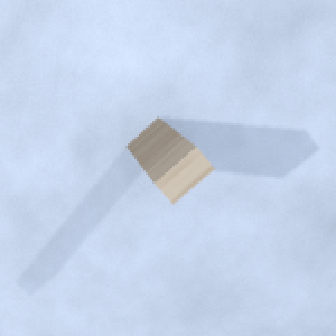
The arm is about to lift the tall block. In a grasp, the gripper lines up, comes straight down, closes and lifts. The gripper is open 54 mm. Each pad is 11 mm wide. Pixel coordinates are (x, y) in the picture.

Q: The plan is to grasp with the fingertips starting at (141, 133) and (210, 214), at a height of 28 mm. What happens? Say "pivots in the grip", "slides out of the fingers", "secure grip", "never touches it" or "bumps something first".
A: secure grip
